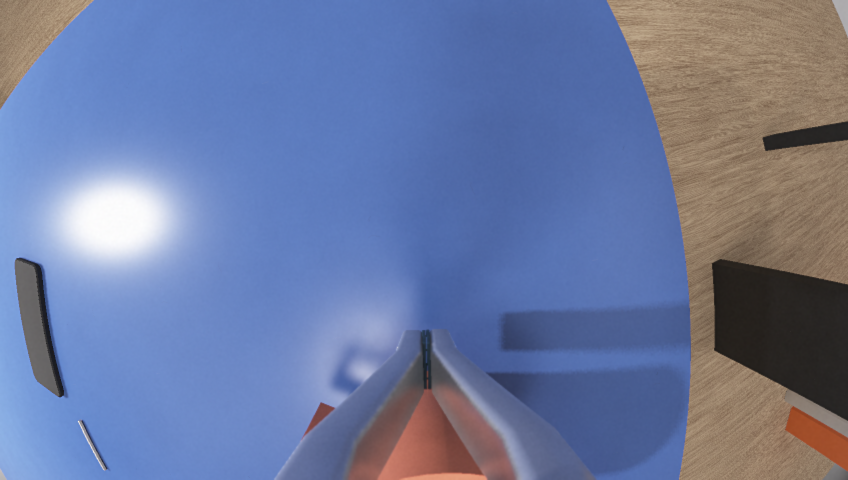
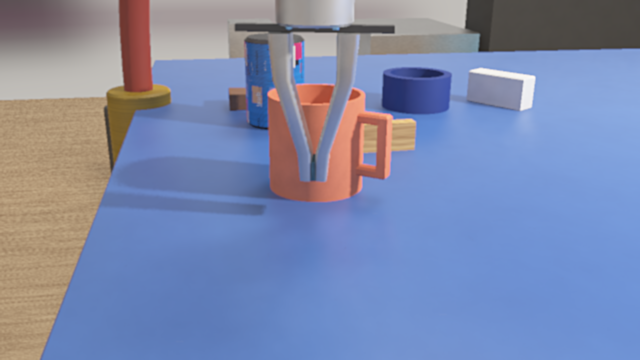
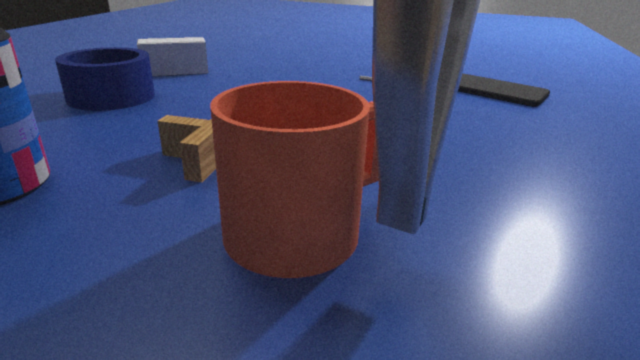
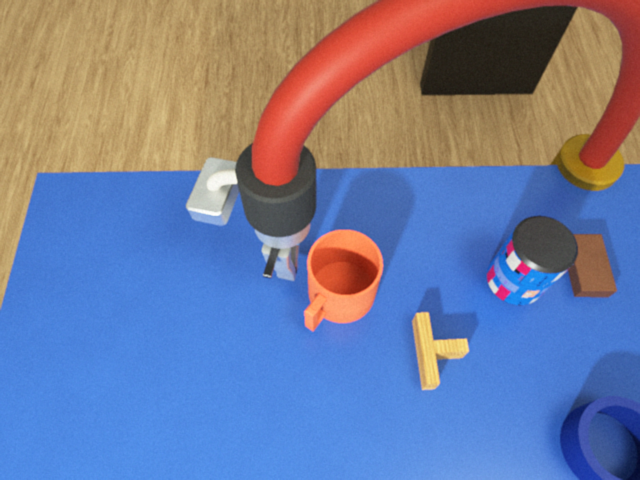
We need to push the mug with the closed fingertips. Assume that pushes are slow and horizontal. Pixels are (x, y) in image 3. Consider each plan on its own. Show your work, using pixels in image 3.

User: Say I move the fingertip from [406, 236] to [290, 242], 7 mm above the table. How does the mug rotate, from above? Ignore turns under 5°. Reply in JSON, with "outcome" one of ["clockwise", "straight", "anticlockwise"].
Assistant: Center of mass: [298, 181]
Looking along the push, its line passes 23 mm left of the center of mass.
Pushing on the left turns it clockwise.
Answer: {"outcome": "clockwise"}

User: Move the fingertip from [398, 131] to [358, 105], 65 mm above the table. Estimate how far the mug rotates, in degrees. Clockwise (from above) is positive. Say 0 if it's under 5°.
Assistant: Center of mass: [298, 181]
Looking along the push, its line passes 62 mm right of the center of mass.
Pushing on the right turns it counterclockwise.
Answer: -30
